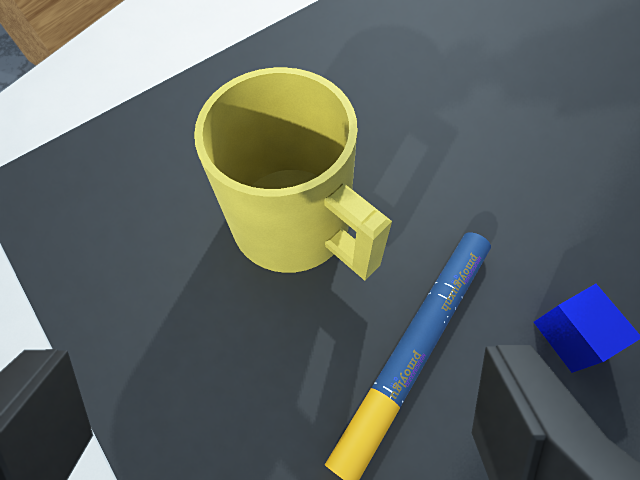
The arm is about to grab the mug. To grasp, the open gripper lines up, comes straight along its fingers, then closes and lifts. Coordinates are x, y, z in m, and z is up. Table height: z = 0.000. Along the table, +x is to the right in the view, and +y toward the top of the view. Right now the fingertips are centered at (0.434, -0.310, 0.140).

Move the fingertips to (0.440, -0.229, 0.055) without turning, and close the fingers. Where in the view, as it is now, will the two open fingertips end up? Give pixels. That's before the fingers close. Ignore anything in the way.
(229, 229) and (406, 226)

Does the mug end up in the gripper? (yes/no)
yes

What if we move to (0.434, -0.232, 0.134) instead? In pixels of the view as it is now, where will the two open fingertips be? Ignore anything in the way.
(154, 114) and (429, 110)

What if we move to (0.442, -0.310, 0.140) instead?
(124, 393) and (520, 390)
